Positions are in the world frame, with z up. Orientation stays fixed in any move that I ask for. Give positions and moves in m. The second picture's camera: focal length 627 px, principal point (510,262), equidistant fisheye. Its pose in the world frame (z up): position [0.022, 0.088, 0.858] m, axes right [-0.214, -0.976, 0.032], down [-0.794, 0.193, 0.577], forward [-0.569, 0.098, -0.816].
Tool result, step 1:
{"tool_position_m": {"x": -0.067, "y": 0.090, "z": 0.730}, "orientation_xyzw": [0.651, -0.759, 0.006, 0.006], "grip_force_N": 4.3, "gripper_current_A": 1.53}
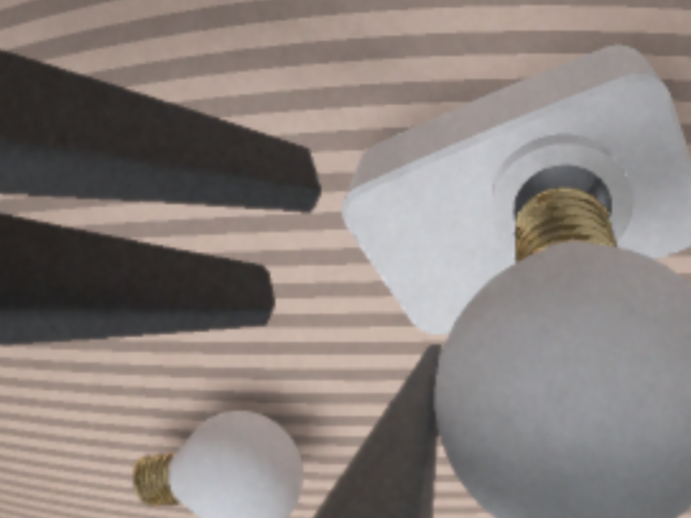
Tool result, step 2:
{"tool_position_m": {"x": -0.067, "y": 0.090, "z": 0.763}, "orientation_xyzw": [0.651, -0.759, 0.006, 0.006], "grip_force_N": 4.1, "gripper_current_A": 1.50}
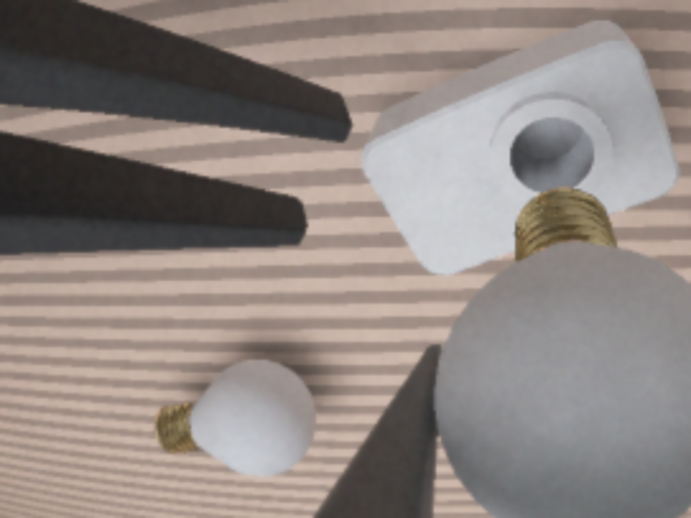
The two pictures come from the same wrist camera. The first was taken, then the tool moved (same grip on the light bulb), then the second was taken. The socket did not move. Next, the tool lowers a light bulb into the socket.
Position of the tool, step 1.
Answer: {"x": -0.067, "y": 0.090, "z": 0.730}
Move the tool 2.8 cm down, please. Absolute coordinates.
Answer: {"x": -0.067, "y": 0.090, "z": 0.735}
